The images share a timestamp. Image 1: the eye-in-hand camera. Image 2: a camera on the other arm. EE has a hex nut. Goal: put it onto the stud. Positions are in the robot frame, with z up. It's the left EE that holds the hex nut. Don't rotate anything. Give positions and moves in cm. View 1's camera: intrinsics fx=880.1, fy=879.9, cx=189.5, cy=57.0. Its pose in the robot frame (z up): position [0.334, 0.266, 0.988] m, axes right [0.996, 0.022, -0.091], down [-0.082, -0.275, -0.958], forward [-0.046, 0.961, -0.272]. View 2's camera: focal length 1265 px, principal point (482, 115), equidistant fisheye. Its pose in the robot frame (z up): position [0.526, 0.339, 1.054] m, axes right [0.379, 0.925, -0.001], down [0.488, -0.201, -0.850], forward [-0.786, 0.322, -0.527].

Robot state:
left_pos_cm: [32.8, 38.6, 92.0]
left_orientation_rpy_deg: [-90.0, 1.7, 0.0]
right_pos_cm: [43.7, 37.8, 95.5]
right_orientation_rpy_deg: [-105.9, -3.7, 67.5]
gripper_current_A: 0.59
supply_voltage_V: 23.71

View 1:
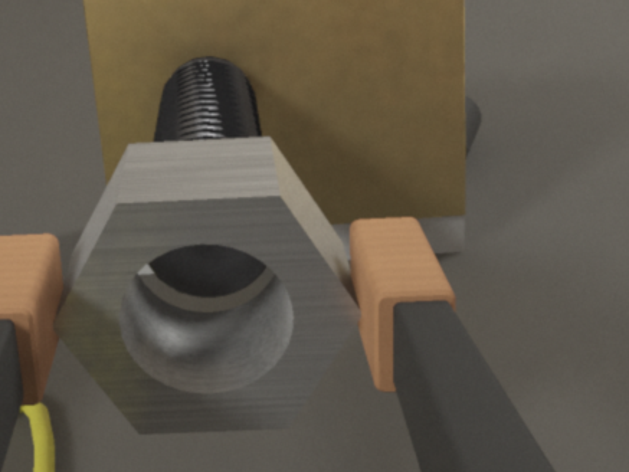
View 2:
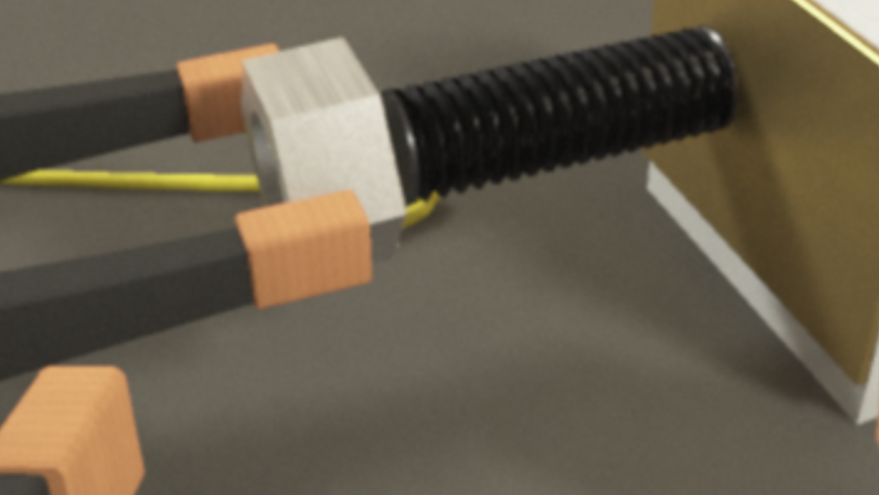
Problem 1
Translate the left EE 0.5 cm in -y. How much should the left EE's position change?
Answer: [0.0, -0.5, 0.0]
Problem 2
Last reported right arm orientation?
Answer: [-105.9, -3.7, 67.5]
